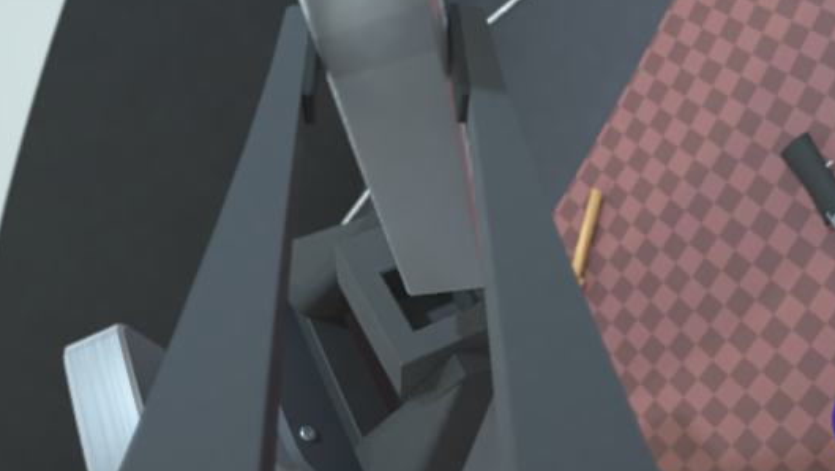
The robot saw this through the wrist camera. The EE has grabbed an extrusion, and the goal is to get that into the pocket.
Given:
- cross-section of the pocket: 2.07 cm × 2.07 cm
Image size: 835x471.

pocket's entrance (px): [430, 287]
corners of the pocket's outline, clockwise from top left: [381, 273], [445, 246], [481, 300], [414, 330]
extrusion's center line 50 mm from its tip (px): [413, 134]
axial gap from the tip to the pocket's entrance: 20.8 mm
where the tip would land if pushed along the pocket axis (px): [440, 297]
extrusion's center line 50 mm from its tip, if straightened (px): [459, 118]

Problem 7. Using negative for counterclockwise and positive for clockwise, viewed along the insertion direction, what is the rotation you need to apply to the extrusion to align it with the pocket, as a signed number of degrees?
-25°

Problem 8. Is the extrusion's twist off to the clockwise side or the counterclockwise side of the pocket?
clockwise

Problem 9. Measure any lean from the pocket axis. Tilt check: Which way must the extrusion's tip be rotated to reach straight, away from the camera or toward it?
The tip must be rotated 5° toward the camera.

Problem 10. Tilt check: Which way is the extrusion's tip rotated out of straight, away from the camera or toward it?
The tip is rotated 5° away from the camera.

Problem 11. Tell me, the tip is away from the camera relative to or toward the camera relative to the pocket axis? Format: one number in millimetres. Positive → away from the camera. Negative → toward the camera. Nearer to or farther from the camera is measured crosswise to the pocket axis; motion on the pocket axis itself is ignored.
-3.1

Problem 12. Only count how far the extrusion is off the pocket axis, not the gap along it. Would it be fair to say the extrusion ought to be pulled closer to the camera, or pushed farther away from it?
pushed

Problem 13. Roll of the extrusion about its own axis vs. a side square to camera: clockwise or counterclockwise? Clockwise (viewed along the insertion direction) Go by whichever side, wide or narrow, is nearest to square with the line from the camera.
clockwise

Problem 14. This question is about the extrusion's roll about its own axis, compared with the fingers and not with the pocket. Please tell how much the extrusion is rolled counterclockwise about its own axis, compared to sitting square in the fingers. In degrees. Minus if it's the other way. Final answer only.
0
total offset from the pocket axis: 4.4 mm
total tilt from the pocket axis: 12°
